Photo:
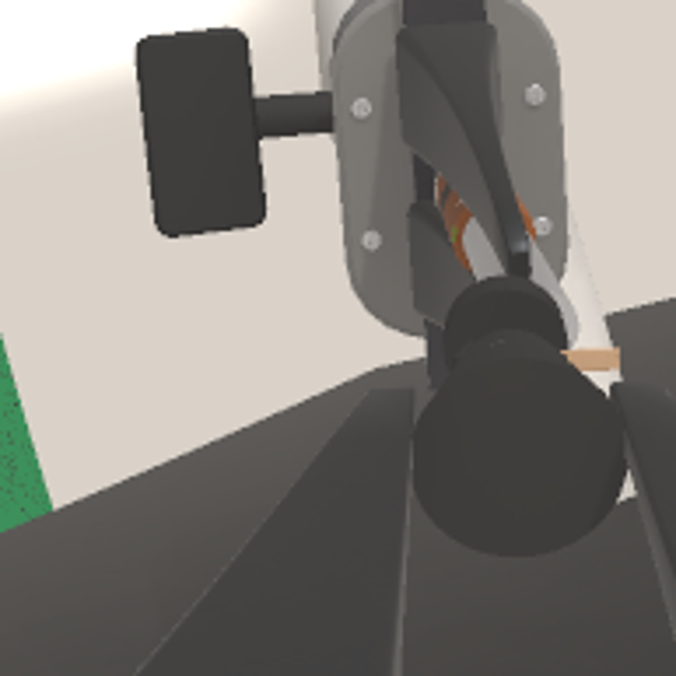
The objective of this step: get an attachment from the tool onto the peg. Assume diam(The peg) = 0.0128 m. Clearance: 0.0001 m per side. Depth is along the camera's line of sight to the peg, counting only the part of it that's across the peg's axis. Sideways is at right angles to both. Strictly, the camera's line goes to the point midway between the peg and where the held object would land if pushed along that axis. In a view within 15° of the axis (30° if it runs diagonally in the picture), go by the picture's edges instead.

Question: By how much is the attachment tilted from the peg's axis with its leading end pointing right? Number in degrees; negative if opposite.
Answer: +5

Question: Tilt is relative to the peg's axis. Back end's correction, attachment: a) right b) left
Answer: a
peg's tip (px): (539, 329)
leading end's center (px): (504, 332)
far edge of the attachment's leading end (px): (527, 383)
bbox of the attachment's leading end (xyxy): [444, 274, 564, 387]
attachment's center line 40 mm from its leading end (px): (516, 432)
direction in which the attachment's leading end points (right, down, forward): [0.02, -0.18, 0.98]
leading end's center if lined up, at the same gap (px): (540, 330)
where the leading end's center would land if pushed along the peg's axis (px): (503, 330)
